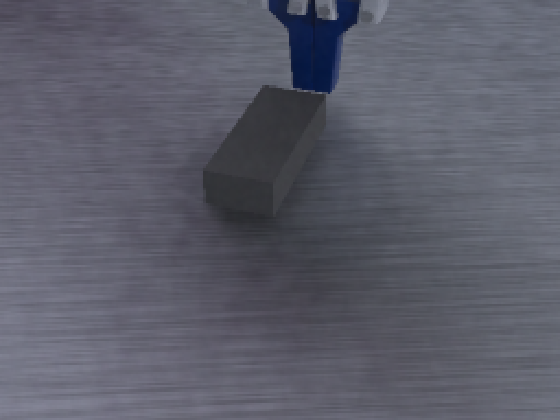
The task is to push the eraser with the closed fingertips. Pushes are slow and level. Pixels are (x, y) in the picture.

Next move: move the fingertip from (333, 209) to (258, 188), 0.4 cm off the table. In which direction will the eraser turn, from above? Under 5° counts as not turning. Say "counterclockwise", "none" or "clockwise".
clockwise
